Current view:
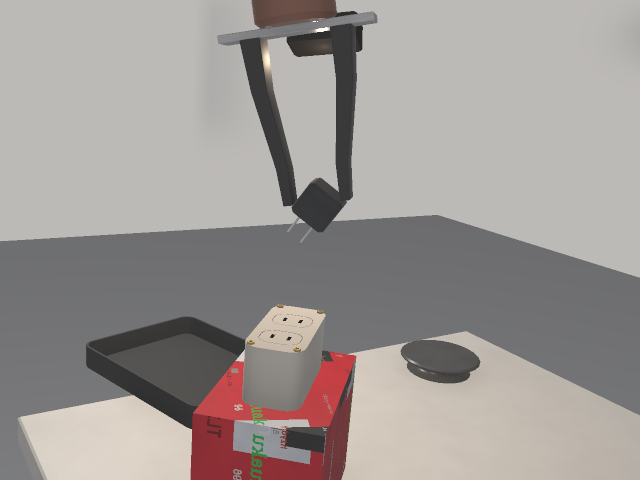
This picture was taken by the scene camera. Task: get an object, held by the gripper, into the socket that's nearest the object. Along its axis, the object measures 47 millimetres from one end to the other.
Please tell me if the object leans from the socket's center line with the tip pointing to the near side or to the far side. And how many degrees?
Far side, 11°
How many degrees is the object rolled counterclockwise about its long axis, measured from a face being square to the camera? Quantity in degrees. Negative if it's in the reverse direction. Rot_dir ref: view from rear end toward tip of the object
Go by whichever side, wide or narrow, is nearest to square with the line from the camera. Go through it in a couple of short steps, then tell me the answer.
Across its tip, its midline runs from [287, 230] to [301, 242]
Square to the camera, that would run from [287, 230] to [302, 242]
So it's rolled about 2° clockwise
Answer: -2
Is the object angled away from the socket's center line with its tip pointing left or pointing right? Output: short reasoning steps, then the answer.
Tip at [294, 236]
30 mm back along its center line: [317, 207]
If it were straight, that would be at [297, 198]
The difference has a component of 20.6 px right
At about 1.32 px/mm, that's 20.6 / 1.32 = 15.6 mm
Its rear end leans asin(15.6 / 30) = 31° that way, so its tip points left
Answer: Left
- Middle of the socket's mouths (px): [292, 320]
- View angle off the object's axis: 69°
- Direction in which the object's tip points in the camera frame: [-0.59, 0.73, 0.34]
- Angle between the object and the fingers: 45°
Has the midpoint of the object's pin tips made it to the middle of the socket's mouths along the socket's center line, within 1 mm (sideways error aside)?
No
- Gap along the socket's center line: 69.3 mm
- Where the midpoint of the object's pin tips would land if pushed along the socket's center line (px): [288, 320]
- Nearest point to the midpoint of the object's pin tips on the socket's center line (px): [299, 236]
